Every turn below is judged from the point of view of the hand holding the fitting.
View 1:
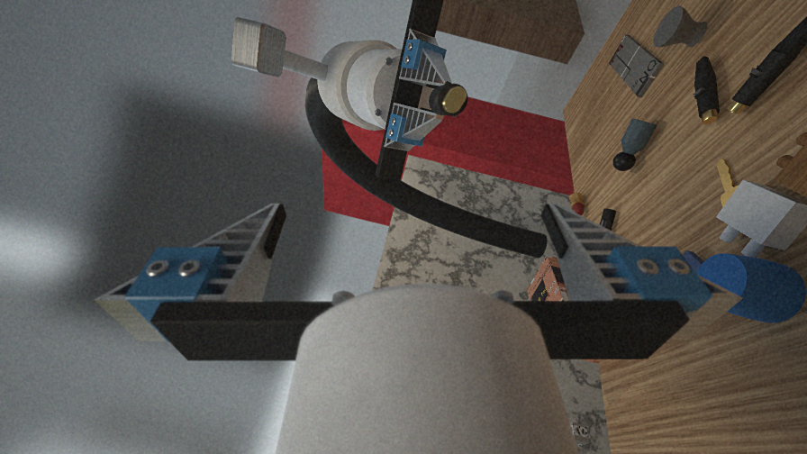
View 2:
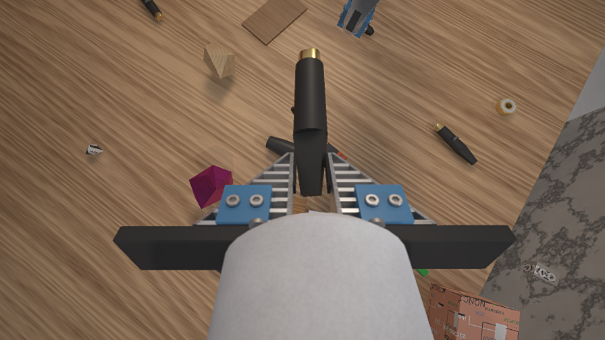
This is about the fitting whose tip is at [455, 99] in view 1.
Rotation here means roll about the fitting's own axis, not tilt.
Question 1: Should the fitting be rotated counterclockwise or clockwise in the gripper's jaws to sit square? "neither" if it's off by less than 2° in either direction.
Clockwise

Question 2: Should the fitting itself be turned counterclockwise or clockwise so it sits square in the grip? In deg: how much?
Clockwise, 18°

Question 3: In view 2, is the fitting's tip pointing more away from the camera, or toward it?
Away
